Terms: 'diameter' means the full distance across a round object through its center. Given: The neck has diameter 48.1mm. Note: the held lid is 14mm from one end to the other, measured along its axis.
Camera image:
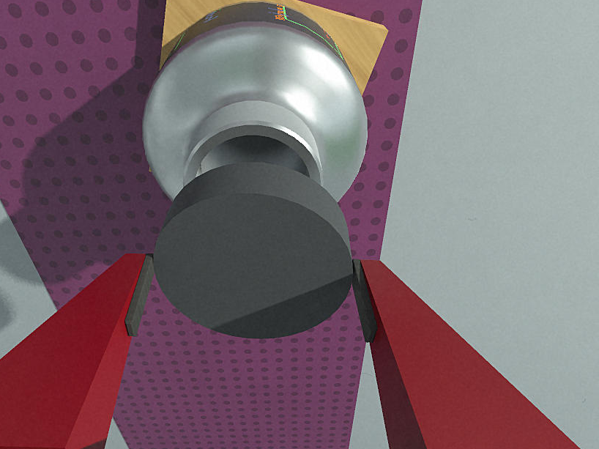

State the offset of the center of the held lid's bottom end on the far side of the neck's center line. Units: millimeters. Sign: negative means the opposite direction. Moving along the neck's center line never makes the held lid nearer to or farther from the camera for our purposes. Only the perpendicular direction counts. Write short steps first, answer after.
Leading end at [255, 242], neck at [252, 189]
Gap along the axis ≈ 28.3 mm
Pushed straight on, it lands at [256, 191]
Its miss has a component of 1.7 px away from the camera
Scale that way ≈ 2.52 px/mm
Offset = 1.7 / 2.52 = 0.7 mm
Answer: 0.7

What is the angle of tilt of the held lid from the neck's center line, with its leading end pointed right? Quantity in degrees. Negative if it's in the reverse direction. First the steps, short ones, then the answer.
Leading end at [255, 242]
10 mm back along its center line: [253, 265]
If it were straight, that would be at [255, 265]
The difference has a component of 2.2 px left
At about 3.64 px/mm, that's 2.2 / 3.64 = 0.6 mm
Its back end leans asin(0.6 / 10) = 3° that way, so its leading end points right
Answer: 3

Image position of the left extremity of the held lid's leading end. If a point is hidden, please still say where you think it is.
[166, 236]

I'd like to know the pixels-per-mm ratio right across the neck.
2.9

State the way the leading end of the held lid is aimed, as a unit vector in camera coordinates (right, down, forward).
[0.08, -0.66, 0.75]
